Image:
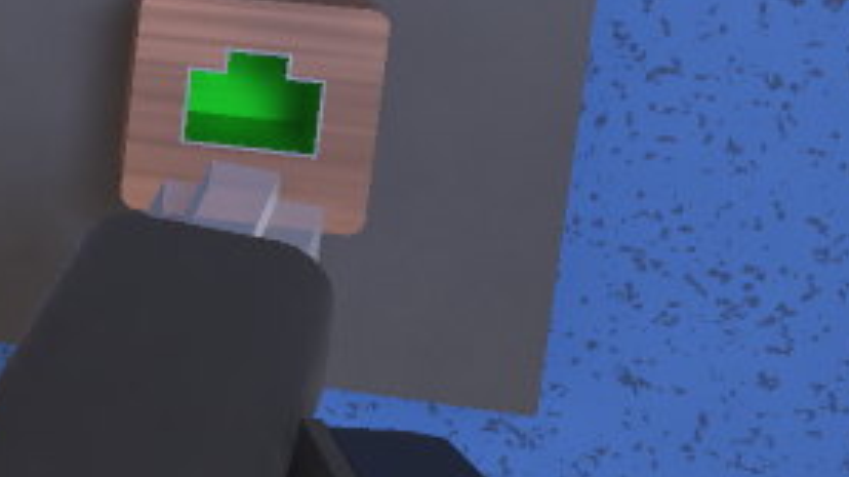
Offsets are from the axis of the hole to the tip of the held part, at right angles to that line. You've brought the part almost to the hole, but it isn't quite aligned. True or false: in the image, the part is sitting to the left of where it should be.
True

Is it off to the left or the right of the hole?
left

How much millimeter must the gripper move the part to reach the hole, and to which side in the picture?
3.8 mm to the right

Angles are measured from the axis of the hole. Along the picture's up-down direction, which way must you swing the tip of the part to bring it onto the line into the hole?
Downward

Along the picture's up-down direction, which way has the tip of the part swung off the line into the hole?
Upward

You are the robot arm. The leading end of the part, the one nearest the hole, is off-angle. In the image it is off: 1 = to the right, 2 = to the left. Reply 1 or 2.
1
